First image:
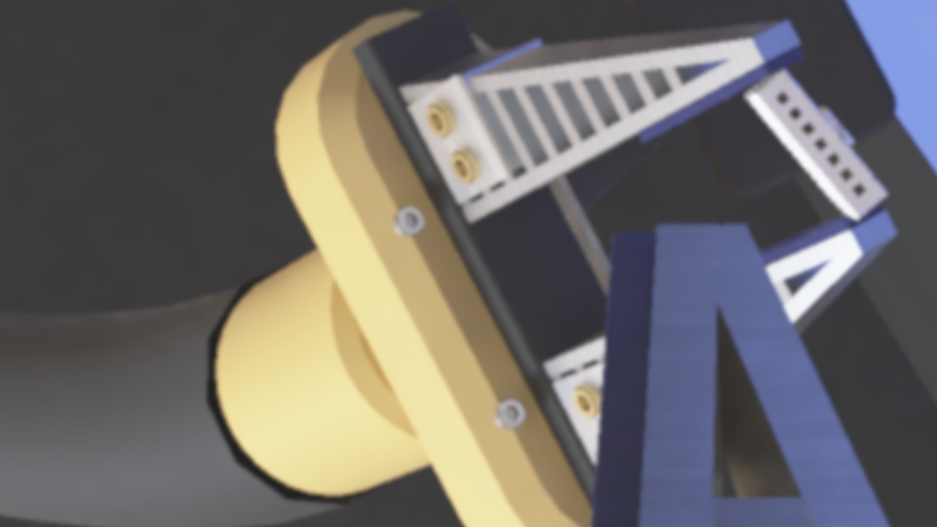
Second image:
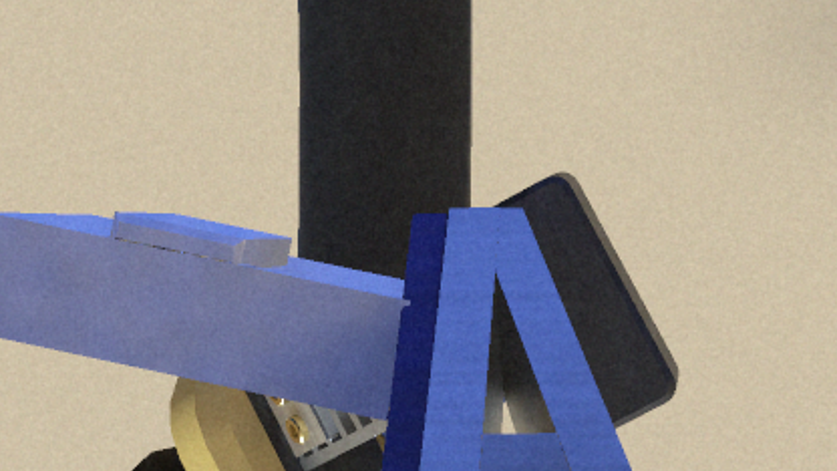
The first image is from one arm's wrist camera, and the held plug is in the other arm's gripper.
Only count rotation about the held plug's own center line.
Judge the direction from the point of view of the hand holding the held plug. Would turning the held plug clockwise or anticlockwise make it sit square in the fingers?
anticlockwise
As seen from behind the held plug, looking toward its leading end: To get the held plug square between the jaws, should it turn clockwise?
no
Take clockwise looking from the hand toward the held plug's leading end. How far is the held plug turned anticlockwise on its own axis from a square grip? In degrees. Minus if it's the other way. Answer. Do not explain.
-13
